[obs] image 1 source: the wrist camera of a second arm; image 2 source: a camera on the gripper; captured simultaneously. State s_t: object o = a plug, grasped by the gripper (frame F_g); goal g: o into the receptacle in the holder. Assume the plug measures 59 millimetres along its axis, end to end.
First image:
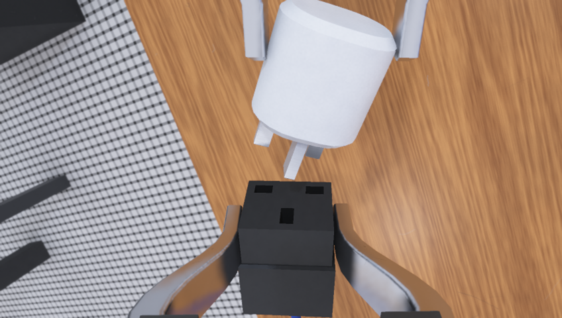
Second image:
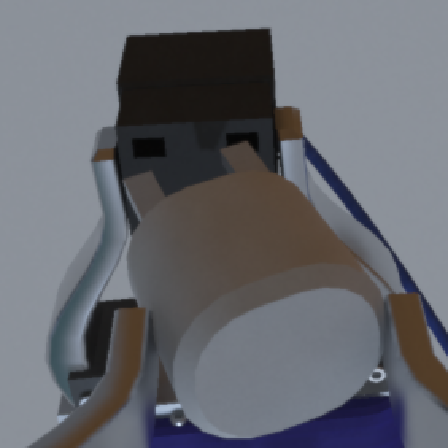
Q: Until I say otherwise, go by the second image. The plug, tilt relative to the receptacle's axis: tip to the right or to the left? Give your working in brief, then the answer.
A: Tip at (194,202)
50 mm back along its center line: (272,334)
If it were straight, that would be at (186,353)
The difference has a component of 84.3 px to the right
At about 5.53 px/mm, that's 84.3 / 5.53 = 15.2 mm
Its back end leans asin(15.2 / 50) = 18° that way, so its tip points to the left
Answer: left
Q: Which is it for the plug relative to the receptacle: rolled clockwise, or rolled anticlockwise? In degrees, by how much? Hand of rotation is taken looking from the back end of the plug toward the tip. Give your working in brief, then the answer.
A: Across its tip, its midline runs from (133,222) to (253,184)
Matched to the receptacle, that would run from (132,216) to (254,189)
So it's rolled about 6° anticlockwise
Answer: 6° anticlockwise
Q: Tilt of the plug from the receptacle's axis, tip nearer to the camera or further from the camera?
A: further
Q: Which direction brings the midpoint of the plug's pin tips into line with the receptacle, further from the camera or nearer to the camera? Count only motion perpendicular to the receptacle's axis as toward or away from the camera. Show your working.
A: The second image: tip at (194,202), receptacle at (199,179)
The first image: tip at (287,162), receptacle at (287,203)
Let g be the gap along the axis, d the offset away from the second image's camera, and s the offset to the right in the second image
s ≈ -0.7 mm
In the second image it looks 5.2 mm out along the axis: 0.52 g + 0.85 d = 5.2
In the first image it looks 16.2 mm out along the axis: 0.77 g - 0.62 d - 0.12 s = 16.2
Solving: g = 17.3 mm, d = -4.5 mm
Answer: further
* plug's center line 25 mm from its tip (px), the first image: (307,107)
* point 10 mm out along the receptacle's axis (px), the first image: (287,184)
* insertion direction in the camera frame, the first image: [0.02, 0.84, 0.55]
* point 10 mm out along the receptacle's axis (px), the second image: (198,202)
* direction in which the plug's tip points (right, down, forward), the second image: [-0.33, -0.47, 0.81]
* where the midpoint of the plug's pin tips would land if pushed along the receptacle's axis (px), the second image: (196,163)
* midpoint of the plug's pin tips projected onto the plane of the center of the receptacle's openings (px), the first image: (288,196)
